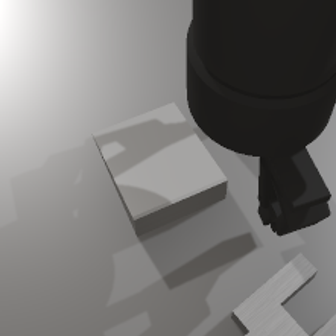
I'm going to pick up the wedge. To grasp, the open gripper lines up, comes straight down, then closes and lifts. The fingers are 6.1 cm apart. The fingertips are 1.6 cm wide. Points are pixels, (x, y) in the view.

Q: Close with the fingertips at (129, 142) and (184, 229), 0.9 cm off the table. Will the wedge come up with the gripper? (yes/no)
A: no
